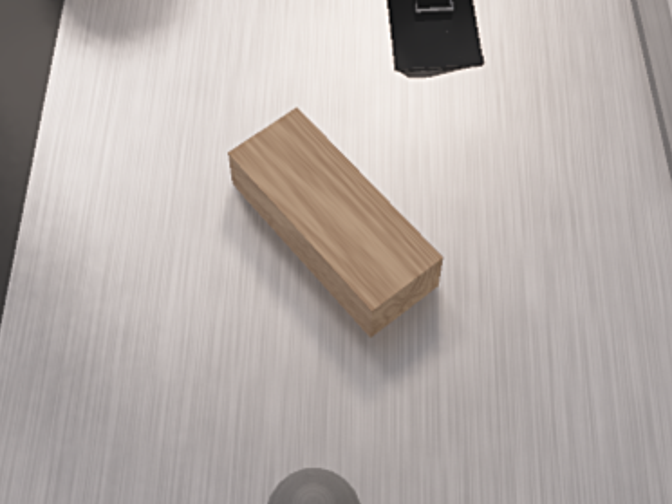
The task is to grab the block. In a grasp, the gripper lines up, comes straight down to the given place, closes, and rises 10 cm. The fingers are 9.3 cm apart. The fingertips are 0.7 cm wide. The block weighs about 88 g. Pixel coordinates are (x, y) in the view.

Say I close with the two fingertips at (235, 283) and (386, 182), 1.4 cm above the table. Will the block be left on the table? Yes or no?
No
